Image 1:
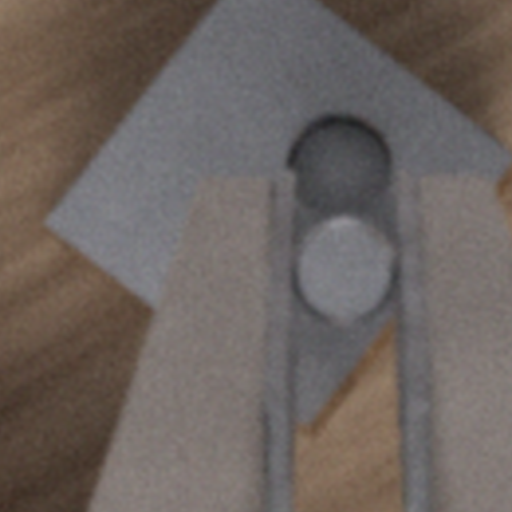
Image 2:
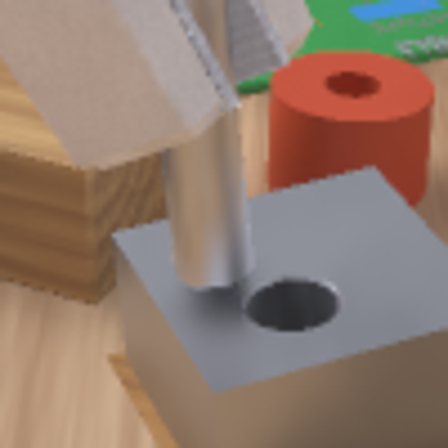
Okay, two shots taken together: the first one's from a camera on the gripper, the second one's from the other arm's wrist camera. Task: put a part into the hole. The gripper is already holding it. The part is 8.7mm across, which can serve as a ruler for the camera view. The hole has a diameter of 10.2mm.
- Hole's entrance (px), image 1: (340, 166)
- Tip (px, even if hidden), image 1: (350, 257)
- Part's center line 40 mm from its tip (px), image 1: (344, 272)
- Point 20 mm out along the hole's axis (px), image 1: (339, 155)
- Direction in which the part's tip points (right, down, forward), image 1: [-0.03, -0.04, 1.00]
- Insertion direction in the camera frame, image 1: [-0.04, -0.01, 1.00]
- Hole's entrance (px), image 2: (292, 302)
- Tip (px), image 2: (214, 271)
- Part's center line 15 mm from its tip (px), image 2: (201, 152)
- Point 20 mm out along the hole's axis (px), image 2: (282, 142)
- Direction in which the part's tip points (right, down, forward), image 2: [0.11, 0.81, 0.57]
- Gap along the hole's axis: 2.0 mm
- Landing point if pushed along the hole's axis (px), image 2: (216, 287)
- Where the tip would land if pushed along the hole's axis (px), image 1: (350, 257)

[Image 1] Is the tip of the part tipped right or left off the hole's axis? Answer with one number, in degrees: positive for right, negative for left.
1

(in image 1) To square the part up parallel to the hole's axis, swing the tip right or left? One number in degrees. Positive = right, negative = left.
-1

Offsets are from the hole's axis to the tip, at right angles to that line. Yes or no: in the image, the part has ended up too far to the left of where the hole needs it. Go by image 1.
No

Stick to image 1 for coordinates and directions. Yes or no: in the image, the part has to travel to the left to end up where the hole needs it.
Yes

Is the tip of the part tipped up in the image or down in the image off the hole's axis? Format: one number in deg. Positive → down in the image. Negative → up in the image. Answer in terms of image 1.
-2

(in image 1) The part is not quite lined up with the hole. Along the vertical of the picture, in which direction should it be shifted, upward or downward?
Upward

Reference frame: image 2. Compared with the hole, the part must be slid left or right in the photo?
Right

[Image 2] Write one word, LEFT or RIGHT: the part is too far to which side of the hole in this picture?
LEFT
